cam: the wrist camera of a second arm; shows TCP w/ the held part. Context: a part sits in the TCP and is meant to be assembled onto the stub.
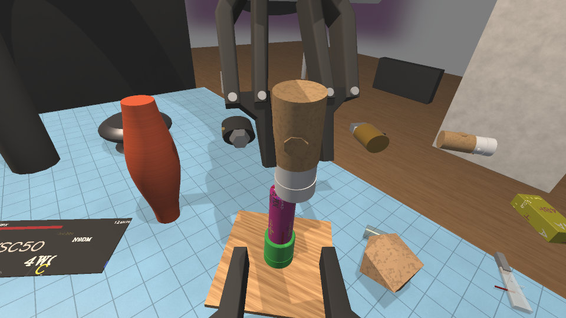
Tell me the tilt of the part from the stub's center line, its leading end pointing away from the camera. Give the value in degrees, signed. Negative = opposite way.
+6
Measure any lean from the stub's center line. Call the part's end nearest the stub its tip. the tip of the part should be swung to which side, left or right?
left
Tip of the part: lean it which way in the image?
Left
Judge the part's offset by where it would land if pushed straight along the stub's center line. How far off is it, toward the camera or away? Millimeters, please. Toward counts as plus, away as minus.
-2.1 mm
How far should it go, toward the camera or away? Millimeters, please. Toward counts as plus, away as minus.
+2.1 mm
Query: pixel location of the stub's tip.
(283, 190)
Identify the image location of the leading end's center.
(294, 188)
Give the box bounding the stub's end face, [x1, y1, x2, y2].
[269, 182, 297, 200]
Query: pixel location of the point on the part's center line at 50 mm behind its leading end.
(298, 121)
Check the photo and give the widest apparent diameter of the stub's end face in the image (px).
28 px
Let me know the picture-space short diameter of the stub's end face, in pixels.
18 px
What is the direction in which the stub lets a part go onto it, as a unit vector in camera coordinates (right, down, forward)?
[-0.06, 0.84, 0.55]
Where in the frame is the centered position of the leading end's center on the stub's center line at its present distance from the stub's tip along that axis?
(283, 189)
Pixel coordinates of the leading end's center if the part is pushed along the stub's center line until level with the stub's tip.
(294, 189)
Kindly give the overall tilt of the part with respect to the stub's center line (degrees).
6°
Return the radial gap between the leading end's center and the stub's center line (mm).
7.5 mm
